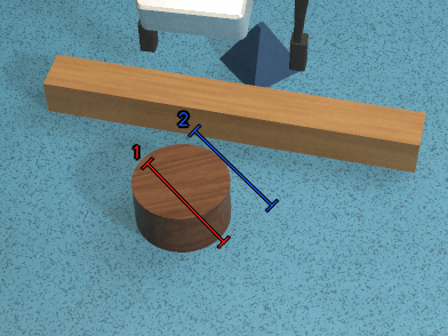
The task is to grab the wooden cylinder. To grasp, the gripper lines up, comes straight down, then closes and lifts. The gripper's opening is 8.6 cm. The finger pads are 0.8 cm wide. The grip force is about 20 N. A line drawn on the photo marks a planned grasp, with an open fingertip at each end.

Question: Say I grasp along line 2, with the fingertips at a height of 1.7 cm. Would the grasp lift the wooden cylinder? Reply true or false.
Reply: false
